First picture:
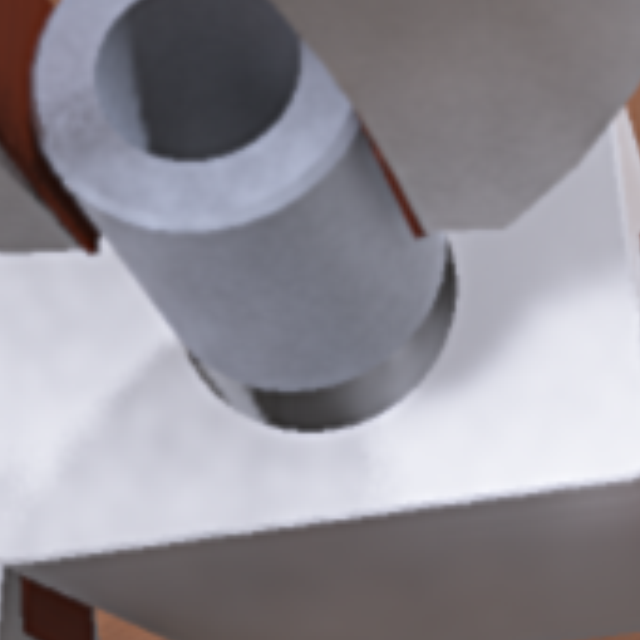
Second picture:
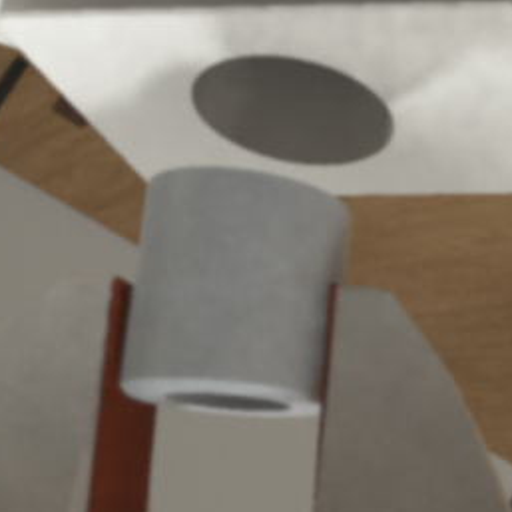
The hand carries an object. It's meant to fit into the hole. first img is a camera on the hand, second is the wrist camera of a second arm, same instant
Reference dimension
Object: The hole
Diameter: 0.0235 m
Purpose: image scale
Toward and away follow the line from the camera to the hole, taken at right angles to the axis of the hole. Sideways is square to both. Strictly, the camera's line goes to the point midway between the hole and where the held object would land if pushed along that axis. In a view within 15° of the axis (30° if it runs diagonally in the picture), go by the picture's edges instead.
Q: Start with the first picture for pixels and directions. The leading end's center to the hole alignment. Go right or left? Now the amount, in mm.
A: left, 2.9 mm
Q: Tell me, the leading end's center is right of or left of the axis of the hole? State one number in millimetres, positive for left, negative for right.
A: -2.9
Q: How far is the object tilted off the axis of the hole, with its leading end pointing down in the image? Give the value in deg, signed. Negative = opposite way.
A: 8
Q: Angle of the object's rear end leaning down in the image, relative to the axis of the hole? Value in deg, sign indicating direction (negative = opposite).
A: -8
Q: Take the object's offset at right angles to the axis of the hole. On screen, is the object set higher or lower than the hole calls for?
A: lower
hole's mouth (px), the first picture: x=315, y=292
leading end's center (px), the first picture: x=300, y=255
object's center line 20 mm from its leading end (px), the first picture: x=213, y=96
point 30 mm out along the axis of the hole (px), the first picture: x=178, y=130
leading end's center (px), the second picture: x=252, y=203
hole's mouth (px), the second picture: x=295, y=115
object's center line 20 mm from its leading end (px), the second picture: x=232, y=375
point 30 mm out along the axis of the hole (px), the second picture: x=265, y=348
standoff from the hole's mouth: 13.2 mm
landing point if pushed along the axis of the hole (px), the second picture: x=266, y=104
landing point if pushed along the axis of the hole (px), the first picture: x=349, y=316
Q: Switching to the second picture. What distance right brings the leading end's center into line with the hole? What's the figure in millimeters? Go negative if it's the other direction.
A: 3.4
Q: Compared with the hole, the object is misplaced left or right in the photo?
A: Left
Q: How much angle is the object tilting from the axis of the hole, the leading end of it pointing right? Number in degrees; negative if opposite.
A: -1
